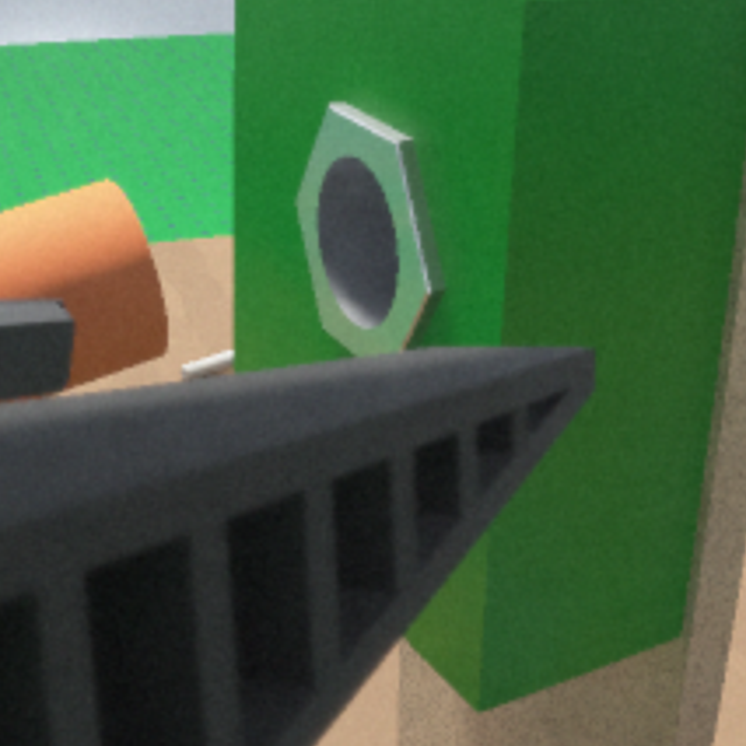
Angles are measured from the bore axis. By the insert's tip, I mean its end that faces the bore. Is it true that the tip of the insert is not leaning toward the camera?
No
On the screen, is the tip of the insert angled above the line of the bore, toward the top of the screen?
Yes
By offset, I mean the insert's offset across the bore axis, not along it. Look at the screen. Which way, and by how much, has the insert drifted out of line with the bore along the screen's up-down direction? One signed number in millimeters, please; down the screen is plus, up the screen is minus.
-1 mm
